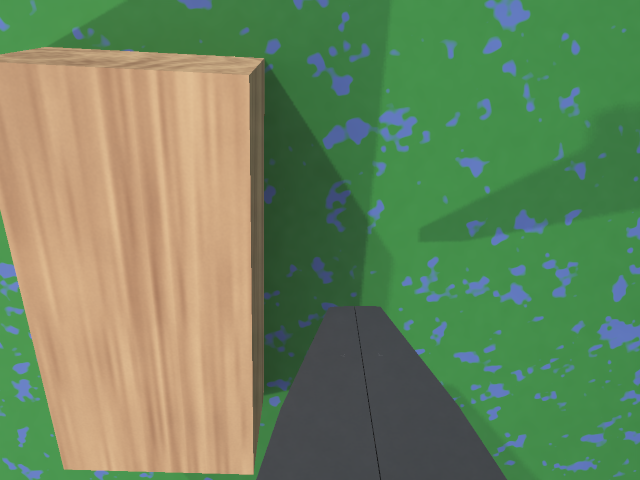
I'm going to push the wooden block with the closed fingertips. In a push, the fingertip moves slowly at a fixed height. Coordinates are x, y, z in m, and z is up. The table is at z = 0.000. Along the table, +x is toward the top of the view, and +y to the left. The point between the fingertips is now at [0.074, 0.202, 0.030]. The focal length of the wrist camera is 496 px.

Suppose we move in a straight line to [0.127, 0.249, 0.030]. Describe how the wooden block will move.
It slides, and turns counterclockwise by about 20° (seen from above).
